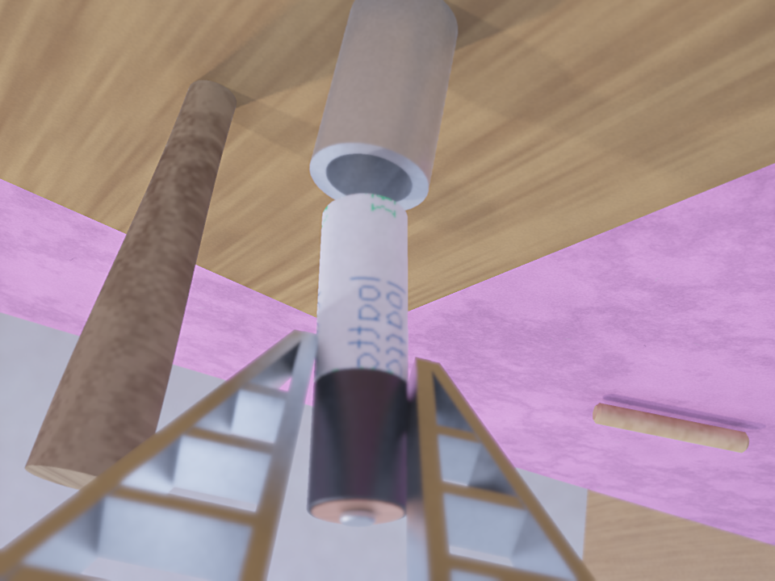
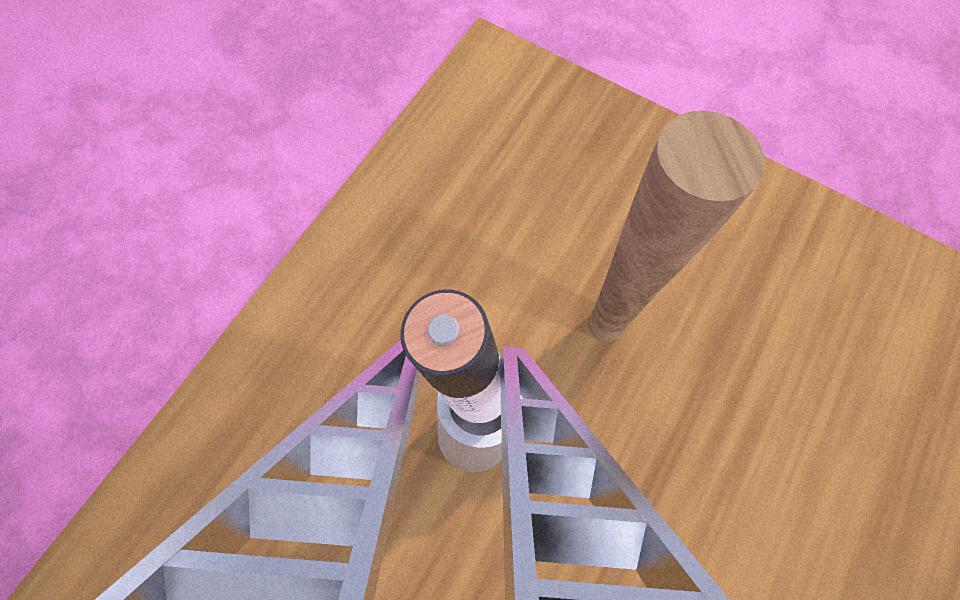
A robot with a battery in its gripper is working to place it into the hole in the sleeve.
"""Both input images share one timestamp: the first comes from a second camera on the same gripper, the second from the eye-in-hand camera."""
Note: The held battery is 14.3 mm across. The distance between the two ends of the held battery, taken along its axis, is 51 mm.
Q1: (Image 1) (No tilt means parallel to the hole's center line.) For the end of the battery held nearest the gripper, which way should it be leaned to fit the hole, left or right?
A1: left
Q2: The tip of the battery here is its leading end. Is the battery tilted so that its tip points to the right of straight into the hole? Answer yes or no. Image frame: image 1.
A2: no
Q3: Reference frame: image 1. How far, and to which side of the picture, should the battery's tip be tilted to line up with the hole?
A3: 9° to the right
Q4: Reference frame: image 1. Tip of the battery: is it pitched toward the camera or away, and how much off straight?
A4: Away, 5°
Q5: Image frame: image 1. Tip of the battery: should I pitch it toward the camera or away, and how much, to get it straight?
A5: Toward, 5°
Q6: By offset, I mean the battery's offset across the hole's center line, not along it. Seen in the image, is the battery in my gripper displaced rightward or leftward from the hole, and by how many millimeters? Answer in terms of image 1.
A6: Rightward, 0.7 mm
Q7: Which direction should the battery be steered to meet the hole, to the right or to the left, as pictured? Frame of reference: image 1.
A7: It should be steered to the left.
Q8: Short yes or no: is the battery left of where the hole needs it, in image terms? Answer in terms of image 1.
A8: No
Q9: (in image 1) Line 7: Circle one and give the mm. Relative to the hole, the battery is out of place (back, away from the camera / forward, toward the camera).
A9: Back, away from the camera, 0.9 mm
